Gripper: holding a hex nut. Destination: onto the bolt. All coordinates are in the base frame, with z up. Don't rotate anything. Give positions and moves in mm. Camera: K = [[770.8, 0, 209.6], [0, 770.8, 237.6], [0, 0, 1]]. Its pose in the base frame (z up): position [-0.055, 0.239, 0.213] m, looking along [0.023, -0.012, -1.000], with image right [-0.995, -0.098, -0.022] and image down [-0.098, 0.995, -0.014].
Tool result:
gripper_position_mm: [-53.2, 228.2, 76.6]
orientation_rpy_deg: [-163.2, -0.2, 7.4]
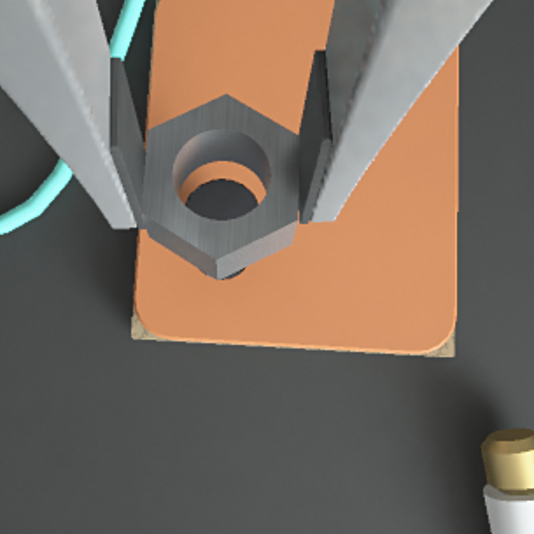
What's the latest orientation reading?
[-163.2, -0.2, 7.4]
